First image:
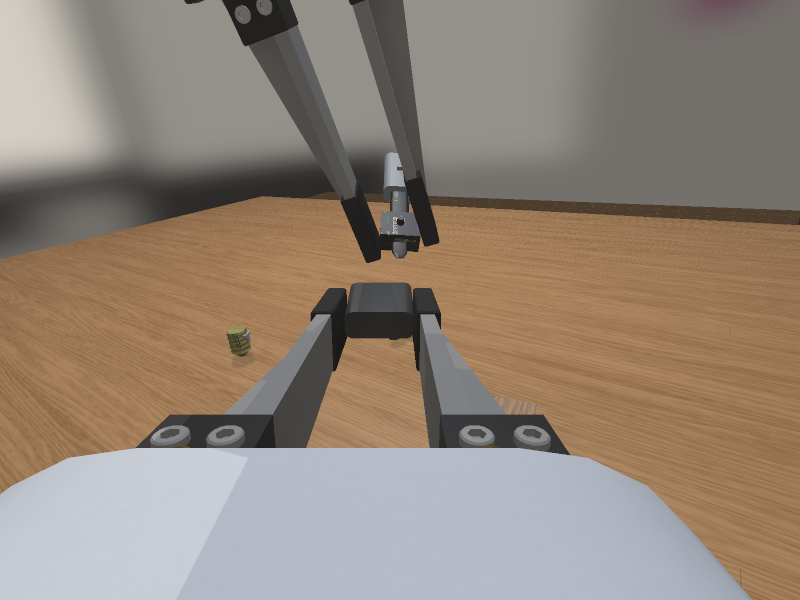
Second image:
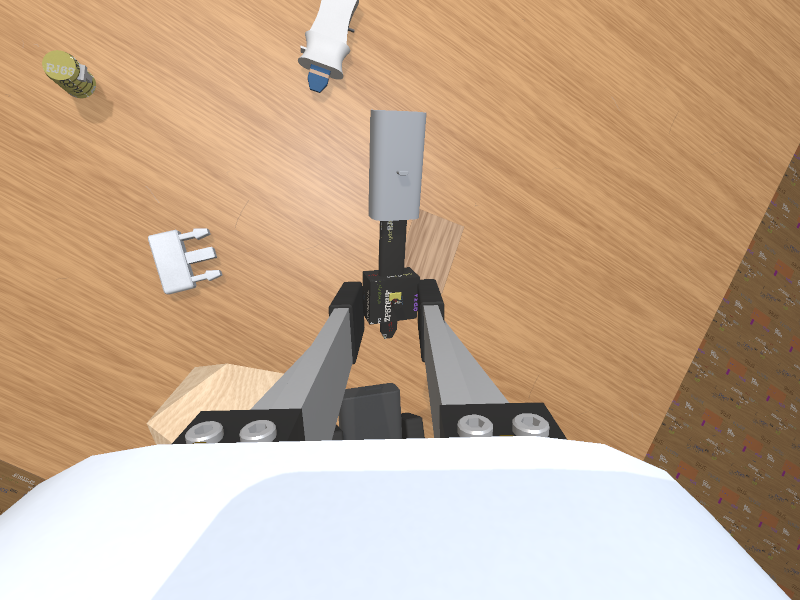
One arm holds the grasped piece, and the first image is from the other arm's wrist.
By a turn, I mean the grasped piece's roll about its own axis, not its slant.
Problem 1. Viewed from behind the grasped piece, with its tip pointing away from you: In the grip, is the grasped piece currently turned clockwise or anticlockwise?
anticlockwise
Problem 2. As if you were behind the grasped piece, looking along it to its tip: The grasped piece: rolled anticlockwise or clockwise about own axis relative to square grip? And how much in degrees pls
anticlockwise, 20.7 degrees
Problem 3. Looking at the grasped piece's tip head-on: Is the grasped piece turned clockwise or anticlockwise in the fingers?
clockwise
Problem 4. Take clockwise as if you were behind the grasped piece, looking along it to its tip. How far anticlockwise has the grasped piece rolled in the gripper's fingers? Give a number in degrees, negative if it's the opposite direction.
20.7
